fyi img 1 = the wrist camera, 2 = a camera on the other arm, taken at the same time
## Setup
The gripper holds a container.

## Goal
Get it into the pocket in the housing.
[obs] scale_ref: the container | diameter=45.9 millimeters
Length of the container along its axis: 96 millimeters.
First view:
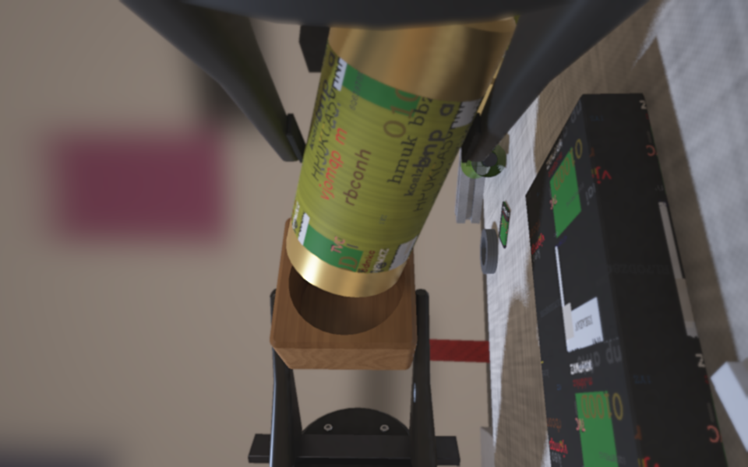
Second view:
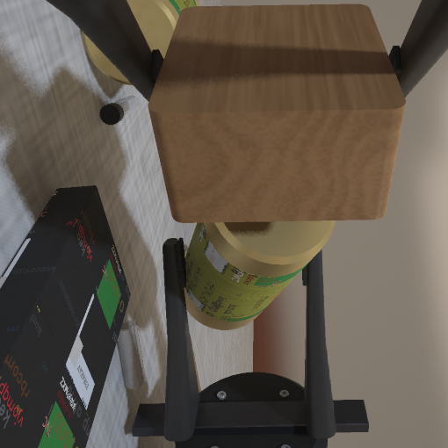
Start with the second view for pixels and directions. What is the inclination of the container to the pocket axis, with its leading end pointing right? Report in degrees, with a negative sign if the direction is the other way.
17
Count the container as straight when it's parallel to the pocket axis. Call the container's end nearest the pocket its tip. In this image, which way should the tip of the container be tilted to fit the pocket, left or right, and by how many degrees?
Left, 17 degrees
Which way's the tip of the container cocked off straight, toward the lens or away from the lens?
Toward
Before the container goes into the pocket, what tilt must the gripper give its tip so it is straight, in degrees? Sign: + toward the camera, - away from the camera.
-19°
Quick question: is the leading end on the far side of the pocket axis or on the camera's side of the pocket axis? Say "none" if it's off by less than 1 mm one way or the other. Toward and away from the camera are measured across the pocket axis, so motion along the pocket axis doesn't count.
Far side
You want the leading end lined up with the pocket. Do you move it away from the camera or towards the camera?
Towards
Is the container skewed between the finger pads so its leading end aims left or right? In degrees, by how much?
17° right
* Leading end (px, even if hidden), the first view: [344, 254]
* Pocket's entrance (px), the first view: [346, 278]
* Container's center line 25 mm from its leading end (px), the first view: [361, 204]
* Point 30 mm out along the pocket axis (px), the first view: [341, 243]
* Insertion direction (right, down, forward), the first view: [0.02, 0.50, 0.86]
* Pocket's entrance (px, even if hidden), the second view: [276, 159]
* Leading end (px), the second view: [275, 199]
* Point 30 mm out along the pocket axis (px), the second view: [277, 225]
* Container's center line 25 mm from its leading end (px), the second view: [258, 228]
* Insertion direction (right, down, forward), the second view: [-0.01, -0.75, -0.66]
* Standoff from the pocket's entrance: 18.8 mm
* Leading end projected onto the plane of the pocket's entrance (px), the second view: [274, 156]
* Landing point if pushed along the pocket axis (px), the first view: [348, 274]
